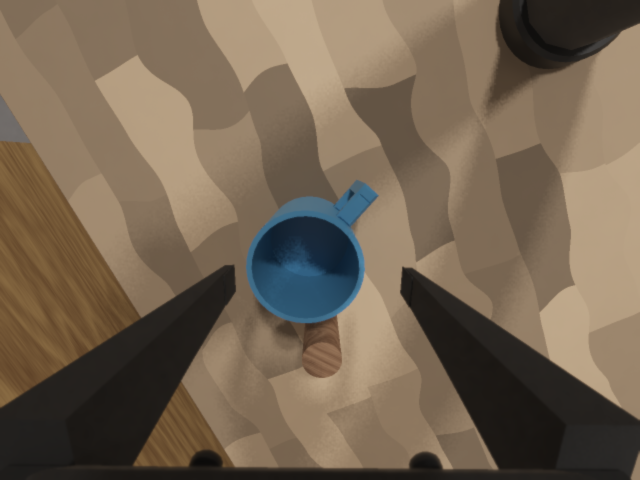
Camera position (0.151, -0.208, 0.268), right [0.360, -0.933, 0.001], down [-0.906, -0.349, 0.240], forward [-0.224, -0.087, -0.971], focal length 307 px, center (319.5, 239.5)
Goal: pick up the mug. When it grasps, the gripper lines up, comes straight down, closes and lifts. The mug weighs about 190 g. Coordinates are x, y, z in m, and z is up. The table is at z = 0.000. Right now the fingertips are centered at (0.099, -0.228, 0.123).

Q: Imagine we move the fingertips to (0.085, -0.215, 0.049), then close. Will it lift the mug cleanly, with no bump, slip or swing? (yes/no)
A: no

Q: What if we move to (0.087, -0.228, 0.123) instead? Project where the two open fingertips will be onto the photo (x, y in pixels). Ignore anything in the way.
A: (228, 297) and (391, 299)

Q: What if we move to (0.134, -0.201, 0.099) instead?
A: (220, 189) and (372, 191)

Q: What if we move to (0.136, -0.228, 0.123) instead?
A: (258, 208) and (433, 210)

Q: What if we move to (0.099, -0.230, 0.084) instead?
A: (255, 256) and (388, 258)

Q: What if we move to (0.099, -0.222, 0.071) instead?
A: (248, 246) and (373, 248)

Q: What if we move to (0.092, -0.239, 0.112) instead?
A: (257, 287) and (409, 289)

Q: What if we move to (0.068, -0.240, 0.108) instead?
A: (246, 322) and (391, 323)
